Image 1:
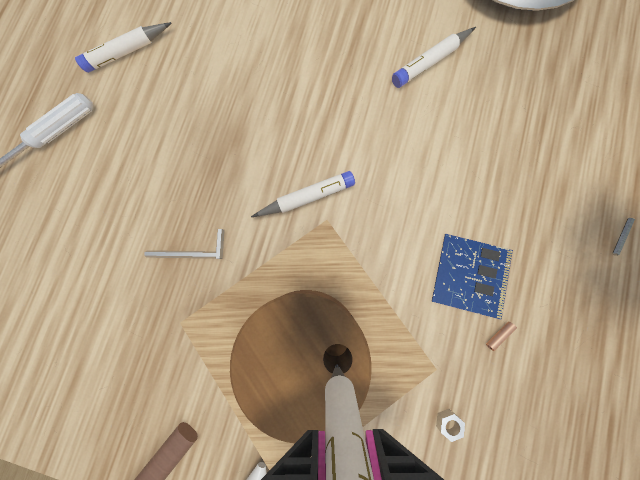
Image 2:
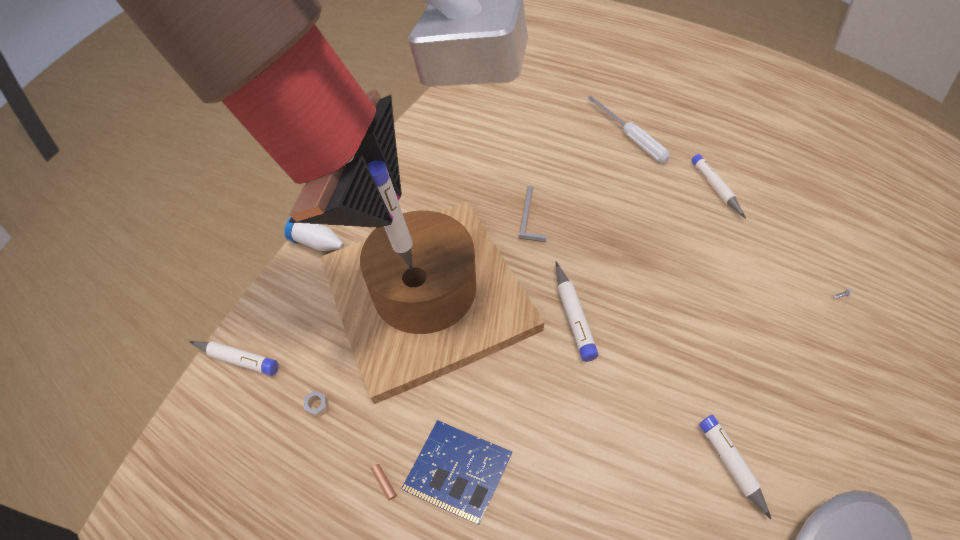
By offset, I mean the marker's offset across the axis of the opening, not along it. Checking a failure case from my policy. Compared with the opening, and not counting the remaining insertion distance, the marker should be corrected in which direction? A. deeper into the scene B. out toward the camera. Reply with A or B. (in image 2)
B

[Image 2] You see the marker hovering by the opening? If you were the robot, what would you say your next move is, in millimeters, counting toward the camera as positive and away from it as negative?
+1.2 mm

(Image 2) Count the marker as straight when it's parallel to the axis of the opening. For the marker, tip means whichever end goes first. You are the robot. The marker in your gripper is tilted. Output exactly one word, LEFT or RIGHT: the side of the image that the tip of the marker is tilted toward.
RIGHT

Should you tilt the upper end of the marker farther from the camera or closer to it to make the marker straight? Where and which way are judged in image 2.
closer

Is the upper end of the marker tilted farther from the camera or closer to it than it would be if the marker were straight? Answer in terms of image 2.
farther
